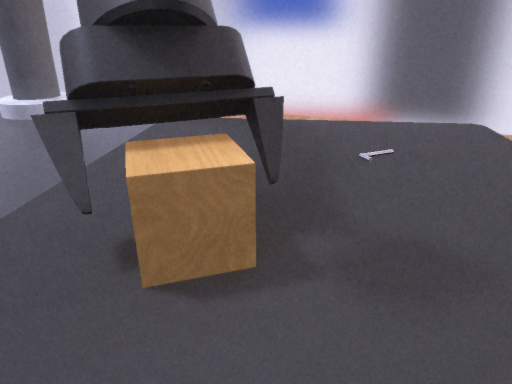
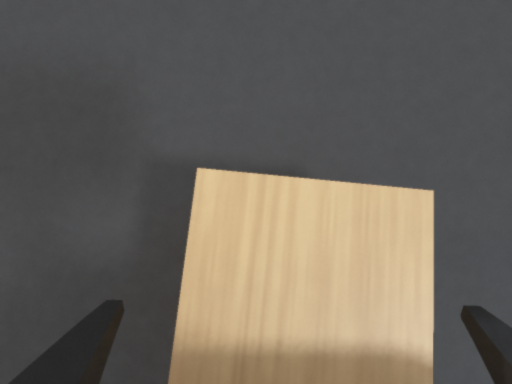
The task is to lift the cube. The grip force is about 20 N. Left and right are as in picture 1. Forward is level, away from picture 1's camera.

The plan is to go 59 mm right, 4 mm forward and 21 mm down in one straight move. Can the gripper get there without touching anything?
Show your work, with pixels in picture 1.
Path of the gripper's tip: (188, 196) to (309, 230)
Height above the table: 27 mm to 6 mm
After 19 mm, a finger hits the cube at (135, 223).
Answer: No
